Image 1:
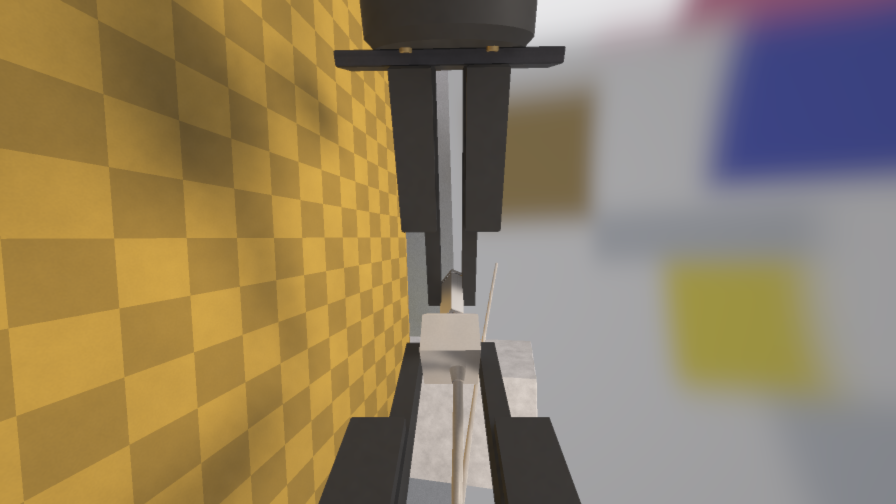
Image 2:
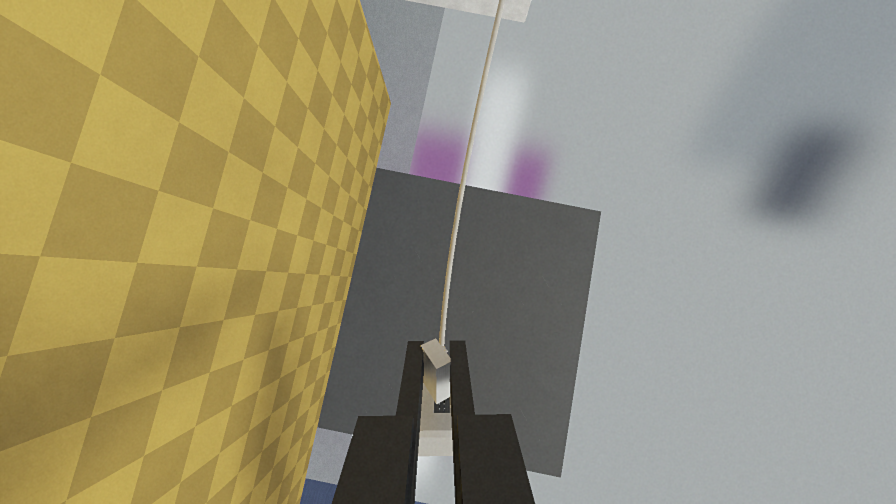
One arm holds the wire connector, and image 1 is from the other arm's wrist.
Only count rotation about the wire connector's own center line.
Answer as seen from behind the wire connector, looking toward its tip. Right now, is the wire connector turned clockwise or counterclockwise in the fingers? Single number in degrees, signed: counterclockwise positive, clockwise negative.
30
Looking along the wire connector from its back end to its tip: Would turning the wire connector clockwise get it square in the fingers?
Yes
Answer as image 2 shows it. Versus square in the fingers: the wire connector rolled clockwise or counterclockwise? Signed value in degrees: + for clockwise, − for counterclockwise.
-30
